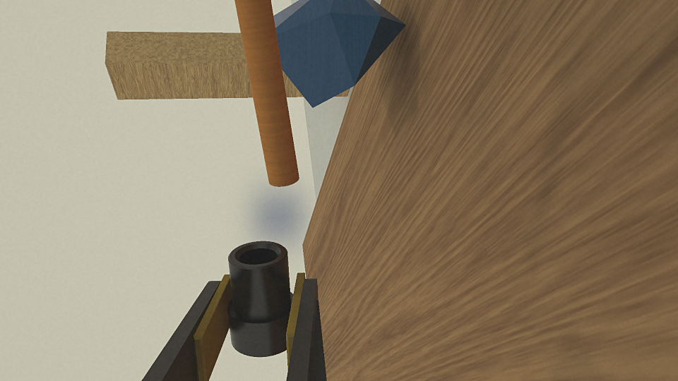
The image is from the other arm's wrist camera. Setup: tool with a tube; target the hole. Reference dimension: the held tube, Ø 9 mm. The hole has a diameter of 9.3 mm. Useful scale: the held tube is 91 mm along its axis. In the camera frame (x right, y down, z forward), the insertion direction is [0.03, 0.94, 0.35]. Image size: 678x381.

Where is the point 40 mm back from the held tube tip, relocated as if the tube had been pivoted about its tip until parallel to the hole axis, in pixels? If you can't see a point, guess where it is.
(274, 39)
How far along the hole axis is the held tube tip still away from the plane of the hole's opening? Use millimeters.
8.0 mm
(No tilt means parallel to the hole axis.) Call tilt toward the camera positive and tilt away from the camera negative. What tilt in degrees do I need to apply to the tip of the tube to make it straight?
+5°
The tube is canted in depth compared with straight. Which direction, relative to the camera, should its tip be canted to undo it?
Toward the camera
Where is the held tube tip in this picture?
(284, 179)
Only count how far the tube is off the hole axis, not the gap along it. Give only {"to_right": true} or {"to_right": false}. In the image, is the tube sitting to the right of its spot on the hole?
{"to_right": true}
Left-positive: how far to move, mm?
8.4 mm
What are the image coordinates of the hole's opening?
(257, 253)
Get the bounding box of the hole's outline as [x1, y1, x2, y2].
[238, 244, 276, 262]
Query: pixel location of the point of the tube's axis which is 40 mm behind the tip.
(260, 42)
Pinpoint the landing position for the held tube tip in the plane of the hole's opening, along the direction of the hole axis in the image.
(285, 204)
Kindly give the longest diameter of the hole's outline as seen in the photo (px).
38 px
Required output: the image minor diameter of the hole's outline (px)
17 px
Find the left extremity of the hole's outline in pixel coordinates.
(238, 255)
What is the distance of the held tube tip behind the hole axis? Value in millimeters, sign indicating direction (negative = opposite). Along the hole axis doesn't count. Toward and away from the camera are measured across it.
30.0
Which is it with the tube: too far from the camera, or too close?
Too far from the camera, 30.0 mm.
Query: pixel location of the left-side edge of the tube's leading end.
(268, 182)
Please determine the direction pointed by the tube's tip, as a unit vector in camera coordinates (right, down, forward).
[0.11, 0.89, 0.44]
